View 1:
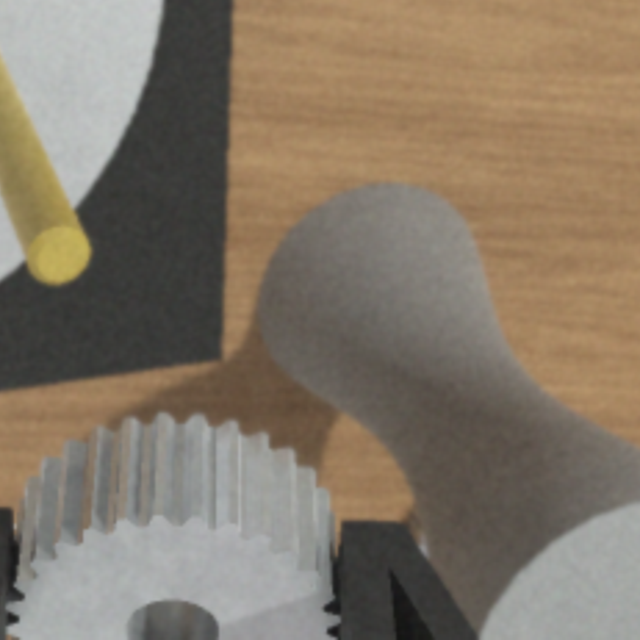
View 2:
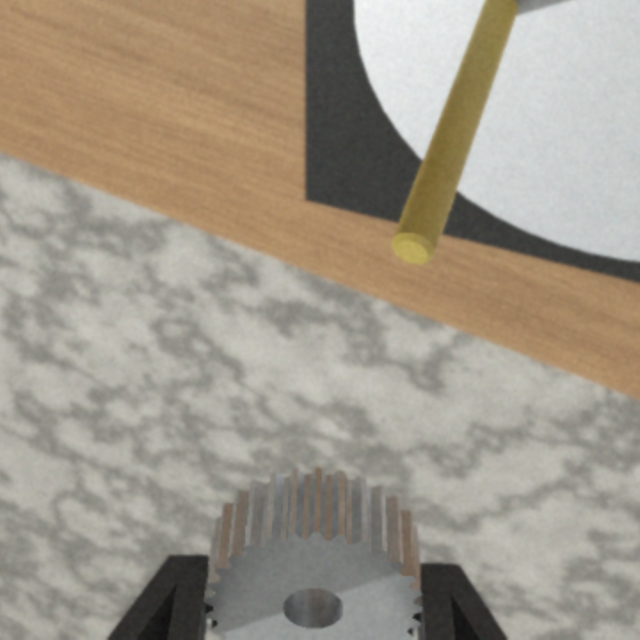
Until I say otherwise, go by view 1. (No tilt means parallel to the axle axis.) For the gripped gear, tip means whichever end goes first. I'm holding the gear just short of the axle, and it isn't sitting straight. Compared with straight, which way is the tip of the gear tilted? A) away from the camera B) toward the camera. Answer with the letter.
B
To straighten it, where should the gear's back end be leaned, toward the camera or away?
It should be leaned toward the camera.
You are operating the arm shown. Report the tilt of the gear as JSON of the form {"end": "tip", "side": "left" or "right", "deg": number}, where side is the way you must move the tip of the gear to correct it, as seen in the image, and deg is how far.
{"end": "tip", "side": "left", "deg": 20.1}
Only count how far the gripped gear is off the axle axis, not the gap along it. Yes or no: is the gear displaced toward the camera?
Yes
